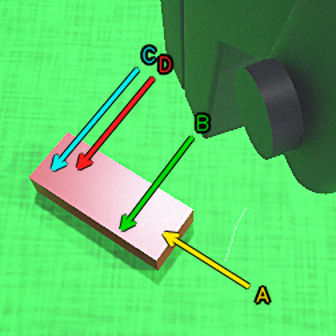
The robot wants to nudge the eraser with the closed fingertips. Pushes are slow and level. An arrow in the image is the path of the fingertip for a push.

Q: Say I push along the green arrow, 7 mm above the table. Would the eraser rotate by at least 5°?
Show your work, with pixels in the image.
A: The push goes from [191, 138] to [122, 228].
In the image, it goes mostly down.
The center of mass is at [112, 200].
The push's line passes right of the center of mass.
Pushing down, right of the center of mass, turns it clockwise.
Answer: Yes.
